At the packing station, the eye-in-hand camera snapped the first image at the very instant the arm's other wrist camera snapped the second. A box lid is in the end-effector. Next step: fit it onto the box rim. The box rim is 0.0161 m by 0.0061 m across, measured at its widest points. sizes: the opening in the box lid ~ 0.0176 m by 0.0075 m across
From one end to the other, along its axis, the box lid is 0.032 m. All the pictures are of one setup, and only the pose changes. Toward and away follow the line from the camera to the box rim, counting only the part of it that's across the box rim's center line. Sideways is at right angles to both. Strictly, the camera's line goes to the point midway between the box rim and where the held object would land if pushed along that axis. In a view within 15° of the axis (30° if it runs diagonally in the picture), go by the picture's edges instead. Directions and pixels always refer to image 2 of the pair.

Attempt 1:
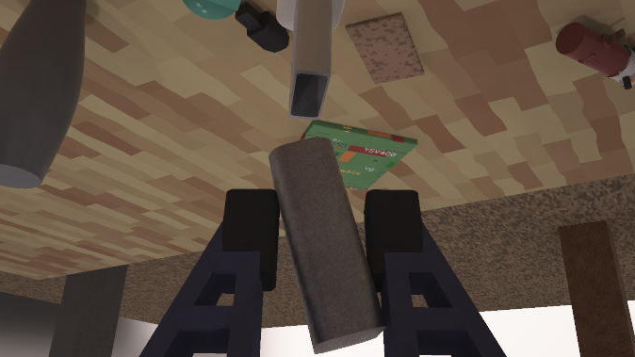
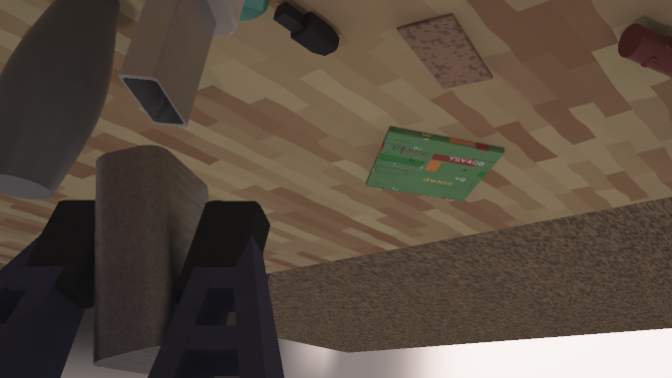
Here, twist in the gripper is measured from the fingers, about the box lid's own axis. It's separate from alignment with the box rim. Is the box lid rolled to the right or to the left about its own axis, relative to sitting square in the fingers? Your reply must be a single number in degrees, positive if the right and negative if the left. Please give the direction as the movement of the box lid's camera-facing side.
0
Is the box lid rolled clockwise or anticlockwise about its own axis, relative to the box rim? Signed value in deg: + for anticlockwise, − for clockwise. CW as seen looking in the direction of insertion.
7
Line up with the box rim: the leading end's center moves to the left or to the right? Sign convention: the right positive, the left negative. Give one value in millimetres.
-3.5
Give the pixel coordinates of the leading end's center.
(156, 174)
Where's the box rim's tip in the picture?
(155, 102)
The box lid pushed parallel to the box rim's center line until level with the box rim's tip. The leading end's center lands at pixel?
(171, 126)
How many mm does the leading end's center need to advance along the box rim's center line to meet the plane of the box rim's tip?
9.8 mm

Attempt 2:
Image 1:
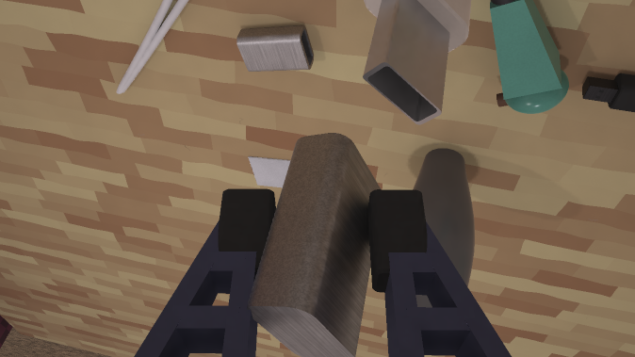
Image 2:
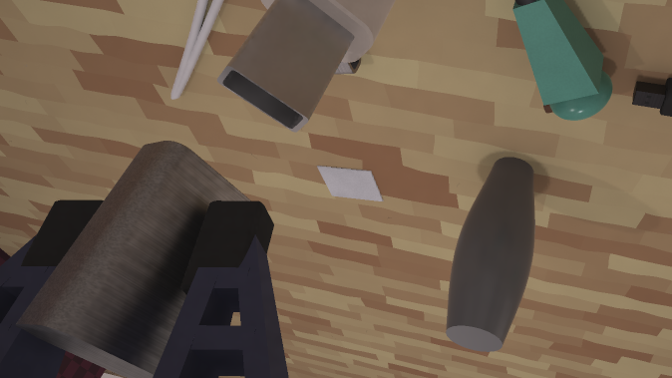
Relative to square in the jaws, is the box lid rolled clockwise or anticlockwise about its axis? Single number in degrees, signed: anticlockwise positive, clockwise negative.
25
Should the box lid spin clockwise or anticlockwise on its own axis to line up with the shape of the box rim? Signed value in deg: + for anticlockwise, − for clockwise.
24
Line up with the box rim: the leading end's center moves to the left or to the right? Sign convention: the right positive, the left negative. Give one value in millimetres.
1.4
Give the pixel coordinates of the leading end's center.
(202, 179)
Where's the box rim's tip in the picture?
(263, 100)
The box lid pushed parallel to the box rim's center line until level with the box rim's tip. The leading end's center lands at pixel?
(234, 130)
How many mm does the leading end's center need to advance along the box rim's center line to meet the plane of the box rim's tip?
12.1 mm

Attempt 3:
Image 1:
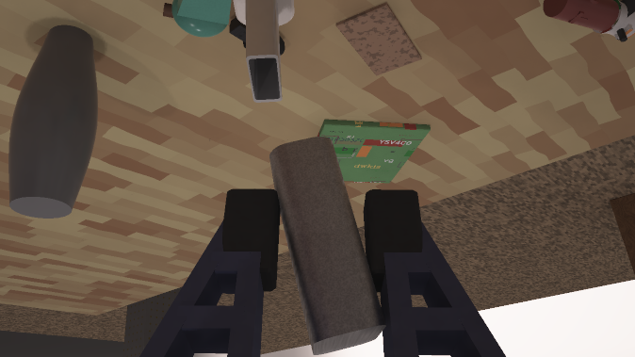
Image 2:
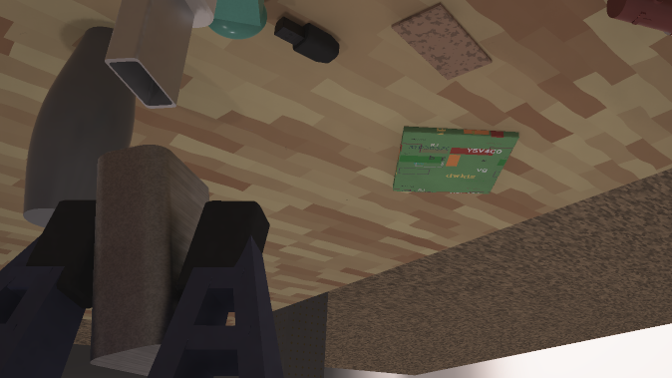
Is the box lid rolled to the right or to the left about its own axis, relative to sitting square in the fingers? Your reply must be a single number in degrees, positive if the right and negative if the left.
0
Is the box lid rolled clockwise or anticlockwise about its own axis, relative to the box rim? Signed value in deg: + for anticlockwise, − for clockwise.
0
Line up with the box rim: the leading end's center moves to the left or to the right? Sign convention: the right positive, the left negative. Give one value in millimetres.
-5.5
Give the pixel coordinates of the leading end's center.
(157, 175)
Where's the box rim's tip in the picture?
(142, 84)
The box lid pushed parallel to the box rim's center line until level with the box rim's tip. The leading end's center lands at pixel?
(176, 84)
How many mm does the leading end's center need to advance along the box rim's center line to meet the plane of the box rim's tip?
19.5 mm
